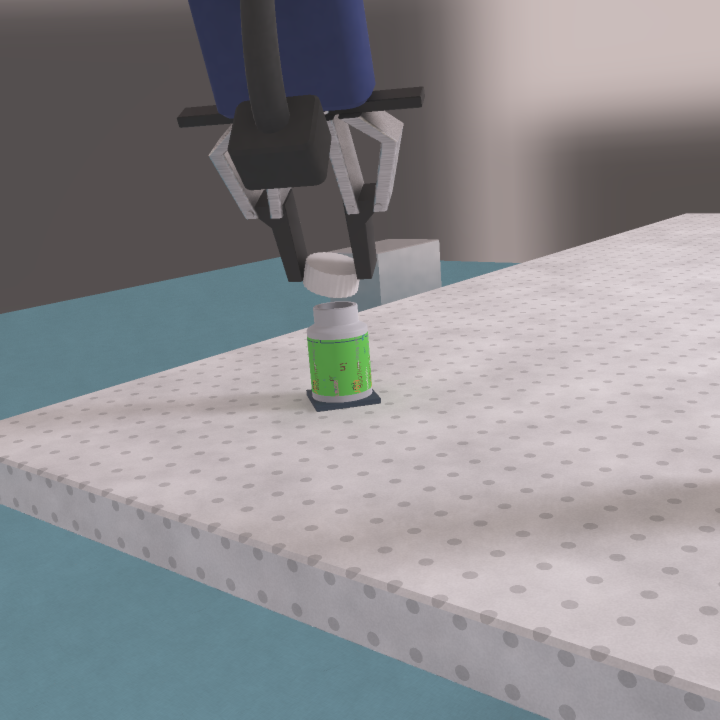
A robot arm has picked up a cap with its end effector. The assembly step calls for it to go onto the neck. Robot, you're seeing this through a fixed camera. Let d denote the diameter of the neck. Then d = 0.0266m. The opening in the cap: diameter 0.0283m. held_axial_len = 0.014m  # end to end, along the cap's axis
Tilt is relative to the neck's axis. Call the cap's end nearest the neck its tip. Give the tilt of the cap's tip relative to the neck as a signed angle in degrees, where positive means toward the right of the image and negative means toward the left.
-12.4°
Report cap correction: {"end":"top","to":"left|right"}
{"end":"top","to":"left"}
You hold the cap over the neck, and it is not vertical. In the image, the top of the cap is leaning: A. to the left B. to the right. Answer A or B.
B
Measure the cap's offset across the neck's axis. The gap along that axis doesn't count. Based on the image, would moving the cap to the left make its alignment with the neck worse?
Yes
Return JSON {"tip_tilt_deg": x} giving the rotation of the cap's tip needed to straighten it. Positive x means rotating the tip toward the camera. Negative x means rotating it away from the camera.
{"tip_tilt_deg": 16.0}
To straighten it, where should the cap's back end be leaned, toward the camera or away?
It should be leaned away from the camera.
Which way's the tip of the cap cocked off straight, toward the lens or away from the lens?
Away
